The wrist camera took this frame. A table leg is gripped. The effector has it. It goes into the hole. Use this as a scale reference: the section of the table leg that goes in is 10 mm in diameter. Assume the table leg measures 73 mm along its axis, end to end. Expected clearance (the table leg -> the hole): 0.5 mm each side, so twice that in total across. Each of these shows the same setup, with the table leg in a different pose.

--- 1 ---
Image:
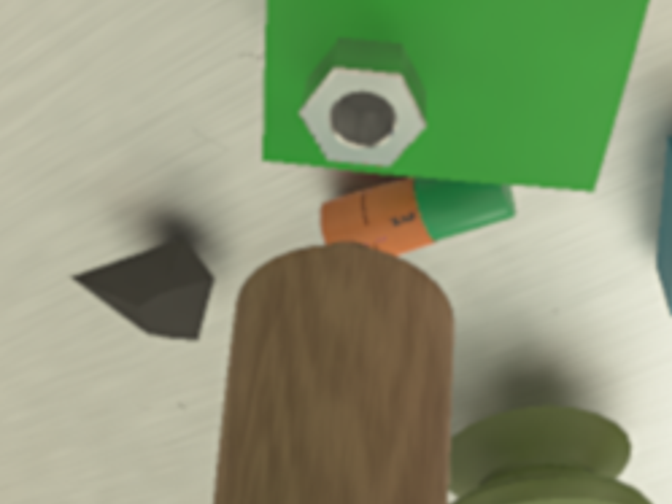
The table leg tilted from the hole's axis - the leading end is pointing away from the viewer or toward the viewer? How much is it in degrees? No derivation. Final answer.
0.0°

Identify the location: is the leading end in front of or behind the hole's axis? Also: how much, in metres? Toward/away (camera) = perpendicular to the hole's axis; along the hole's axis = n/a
0.0000 m

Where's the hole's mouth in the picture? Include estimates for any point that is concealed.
(362, 120)

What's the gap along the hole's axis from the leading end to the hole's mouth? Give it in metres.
0.0352 m

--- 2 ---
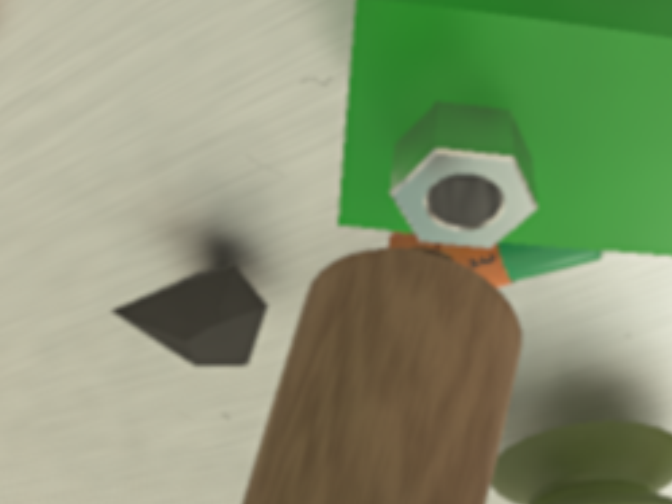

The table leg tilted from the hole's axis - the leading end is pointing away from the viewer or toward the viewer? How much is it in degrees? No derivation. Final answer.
away, 5.9°

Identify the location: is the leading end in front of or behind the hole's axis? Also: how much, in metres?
behind, 0.0008 m

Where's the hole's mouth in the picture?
(464, 203)

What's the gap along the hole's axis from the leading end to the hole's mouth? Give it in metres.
0.0125 m
